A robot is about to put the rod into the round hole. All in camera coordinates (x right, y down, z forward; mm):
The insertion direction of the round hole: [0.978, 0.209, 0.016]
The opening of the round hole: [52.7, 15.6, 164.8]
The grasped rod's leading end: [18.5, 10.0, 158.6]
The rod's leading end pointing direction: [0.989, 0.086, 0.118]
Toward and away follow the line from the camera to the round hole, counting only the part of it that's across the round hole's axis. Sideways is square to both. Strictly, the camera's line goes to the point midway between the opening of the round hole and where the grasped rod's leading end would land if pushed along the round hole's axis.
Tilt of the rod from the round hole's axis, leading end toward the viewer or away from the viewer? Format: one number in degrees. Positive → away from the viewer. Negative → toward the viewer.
6
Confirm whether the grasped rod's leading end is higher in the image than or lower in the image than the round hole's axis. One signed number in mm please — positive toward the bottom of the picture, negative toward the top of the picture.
2
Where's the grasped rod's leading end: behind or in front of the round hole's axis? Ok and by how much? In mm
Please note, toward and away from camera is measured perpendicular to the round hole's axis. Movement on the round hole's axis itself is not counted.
in front, 6 mm
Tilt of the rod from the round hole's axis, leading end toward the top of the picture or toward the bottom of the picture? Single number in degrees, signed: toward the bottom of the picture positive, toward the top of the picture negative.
-7
